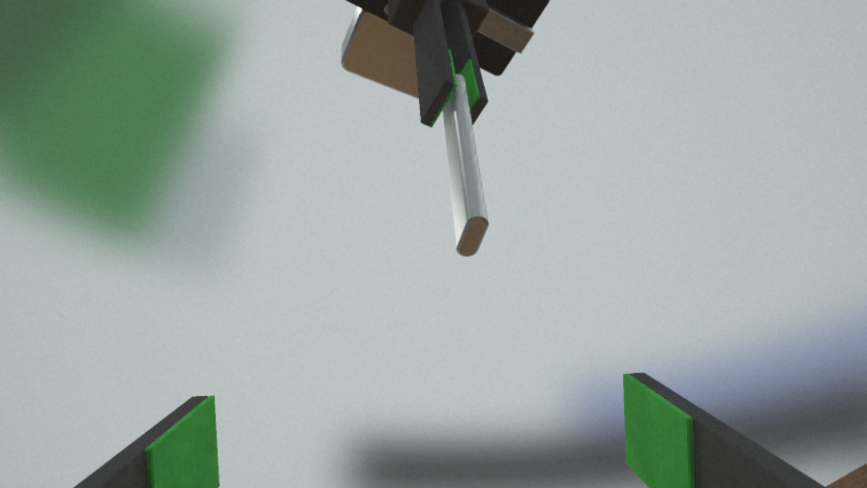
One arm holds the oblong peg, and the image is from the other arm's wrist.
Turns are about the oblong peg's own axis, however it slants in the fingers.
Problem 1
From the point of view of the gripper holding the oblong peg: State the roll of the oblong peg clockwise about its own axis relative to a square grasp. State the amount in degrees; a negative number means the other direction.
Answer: +14
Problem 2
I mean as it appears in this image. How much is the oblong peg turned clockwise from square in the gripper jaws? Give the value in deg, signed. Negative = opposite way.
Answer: -14
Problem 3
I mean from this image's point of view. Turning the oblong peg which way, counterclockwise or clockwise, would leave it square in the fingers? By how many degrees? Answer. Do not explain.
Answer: 14° clockwise
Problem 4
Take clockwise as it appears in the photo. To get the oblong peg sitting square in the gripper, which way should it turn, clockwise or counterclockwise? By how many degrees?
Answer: 14° clockwise
